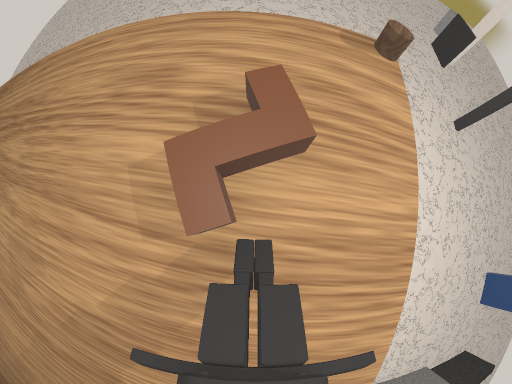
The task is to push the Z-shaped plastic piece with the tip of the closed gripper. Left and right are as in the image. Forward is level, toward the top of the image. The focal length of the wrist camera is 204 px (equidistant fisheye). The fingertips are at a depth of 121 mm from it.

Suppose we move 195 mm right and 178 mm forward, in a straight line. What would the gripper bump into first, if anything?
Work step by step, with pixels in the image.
Path of the gripper's tip: [254, 250] to [424, 70]
Height above the table: 16 mm to 16 mm
Nothing is in the way.
Answer: Nothing

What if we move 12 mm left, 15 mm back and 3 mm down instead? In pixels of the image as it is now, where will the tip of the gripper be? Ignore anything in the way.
[235, 272]
